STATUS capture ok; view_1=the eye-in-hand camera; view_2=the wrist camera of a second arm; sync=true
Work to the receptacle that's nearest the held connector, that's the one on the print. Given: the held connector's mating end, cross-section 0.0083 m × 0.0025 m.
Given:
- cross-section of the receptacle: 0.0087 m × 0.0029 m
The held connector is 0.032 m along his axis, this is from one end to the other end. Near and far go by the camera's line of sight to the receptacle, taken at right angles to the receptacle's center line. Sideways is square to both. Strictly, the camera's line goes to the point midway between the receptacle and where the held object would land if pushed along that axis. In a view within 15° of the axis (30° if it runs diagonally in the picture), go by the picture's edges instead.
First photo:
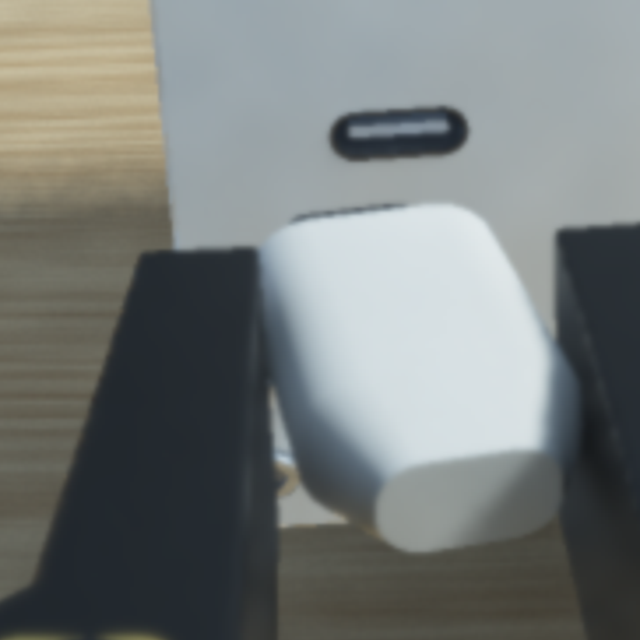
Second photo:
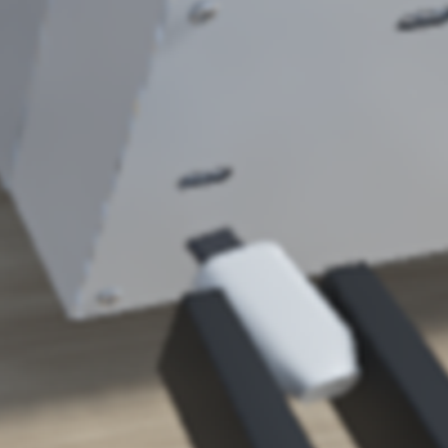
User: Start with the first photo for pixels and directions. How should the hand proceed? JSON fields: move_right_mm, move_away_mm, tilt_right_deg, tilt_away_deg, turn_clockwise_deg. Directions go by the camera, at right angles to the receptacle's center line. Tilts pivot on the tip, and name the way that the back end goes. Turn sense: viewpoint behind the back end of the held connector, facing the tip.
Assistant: {"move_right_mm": 3.7, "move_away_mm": -1.4, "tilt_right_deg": -9, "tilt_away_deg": 1, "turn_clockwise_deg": -1}
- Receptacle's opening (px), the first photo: (399, 133)
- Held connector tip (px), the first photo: (350, 225)
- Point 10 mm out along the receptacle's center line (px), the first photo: (407, 198)
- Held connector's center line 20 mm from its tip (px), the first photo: (417, 378)
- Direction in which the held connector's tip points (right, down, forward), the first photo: [-0.15, -0.26, 0.96]
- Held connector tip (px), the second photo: (206, 236)
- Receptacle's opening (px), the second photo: (204, 178)
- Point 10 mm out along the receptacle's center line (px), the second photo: (230, 224)
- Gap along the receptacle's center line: 10 mm
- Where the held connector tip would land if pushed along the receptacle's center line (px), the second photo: (180, 188)
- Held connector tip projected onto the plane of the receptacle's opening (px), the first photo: (346, 157)
